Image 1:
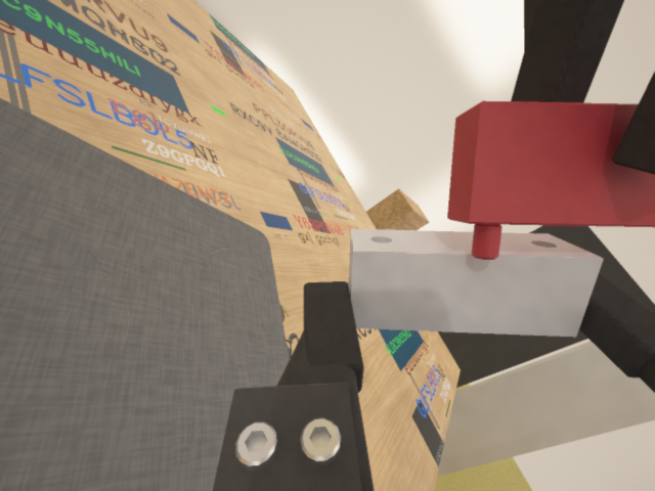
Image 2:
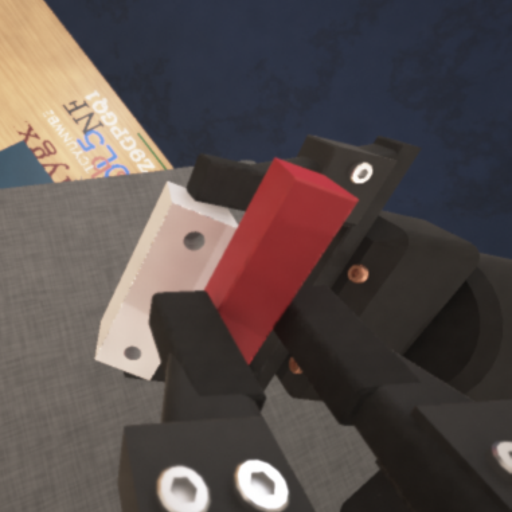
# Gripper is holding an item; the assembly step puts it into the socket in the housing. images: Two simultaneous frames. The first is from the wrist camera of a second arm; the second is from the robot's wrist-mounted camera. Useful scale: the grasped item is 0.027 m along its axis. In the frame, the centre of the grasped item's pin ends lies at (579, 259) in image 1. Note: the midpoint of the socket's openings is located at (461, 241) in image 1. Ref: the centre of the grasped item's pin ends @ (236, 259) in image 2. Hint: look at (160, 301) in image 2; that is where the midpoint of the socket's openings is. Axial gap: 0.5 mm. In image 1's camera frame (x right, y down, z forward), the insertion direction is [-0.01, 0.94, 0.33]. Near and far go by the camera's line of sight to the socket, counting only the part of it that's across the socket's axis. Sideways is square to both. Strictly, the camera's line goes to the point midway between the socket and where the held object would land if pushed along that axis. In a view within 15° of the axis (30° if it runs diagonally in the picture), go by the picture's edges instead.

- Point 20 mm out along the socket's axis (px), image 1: (477, 151)
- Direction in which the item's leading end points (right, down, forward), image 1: [-0.02, 0.99, 0.17]
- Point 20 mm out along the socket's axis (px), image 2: (164, 353)
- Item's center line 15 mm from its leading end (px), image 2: (241, 287)
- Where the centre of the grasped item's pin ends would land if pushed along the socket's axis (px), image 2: (236, 258)
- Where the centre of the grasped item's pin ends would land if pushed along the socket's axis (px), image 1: (578, 262)
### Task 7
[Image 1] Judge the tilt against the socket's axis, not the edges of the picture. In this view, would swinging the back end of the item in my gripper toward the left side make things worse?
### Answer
Yes
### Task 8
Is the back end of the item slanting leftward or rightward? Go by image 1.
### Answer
It slants leftward.
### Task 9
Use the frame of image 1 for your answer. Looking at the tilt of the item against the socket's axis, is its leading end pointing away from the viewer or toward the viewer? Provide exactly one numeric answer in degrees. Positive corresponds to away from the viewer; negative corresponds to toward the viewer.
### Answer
-8
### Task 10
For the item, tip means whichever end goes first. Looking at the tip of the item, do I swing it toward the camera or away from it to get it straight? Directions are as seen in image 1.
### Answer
Away
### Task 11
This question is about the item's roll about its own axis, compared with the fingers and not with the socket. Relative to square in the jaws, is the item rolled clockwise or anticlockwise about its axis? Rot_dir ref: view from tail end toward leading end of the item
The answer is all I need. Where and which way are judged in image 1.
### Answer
Clockwise
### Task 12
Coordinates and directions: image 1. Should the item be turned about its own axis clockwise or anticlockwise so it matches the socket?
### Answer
Clockwise
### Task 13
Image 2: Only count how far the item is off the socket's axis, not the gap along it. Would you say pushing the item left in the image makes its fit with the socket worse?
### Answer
No
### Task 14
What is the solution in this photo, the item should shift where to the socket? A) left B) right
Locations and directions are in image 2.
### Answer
A
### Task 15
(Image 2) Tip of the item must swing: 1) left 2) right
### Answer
1
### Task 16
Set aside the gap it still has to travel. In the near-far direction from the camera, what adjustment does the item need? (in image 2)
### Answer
Move it farther from the camera.
